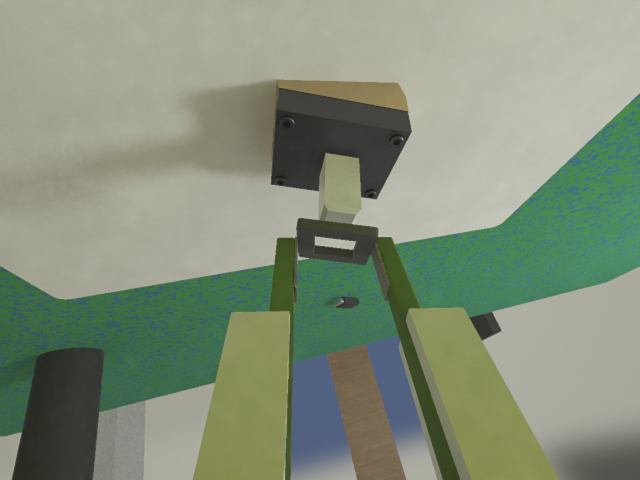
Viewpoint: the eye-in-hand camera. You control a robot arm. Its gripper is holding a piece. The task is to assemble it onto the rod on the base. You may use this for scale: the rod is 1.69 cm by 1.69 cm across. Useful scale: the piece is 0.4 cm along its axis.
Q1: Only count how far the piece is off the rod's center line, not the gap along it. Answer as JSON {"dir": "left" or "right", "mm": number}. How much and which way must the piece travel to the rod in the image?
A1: {"dir": "right", "mm": 1.6}
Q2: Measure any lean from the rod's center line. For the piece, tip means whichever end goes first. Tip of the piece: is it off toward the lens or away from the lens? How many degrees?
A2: Toward the lens, 7°
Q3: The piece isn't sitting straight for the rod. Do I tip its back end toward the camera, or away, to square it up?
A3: Toward
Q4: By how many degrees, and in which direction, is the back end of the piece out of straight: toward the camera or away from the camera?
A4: 7°, away from the camera
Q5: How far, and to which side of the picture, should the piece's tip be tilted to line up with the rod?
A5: 6° to the left
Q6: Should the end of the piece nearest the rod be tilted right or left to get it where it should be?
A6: left
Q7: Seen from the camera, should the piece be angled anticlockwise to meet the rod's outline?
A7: No
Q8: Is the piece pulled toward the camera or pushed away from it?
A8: pushed
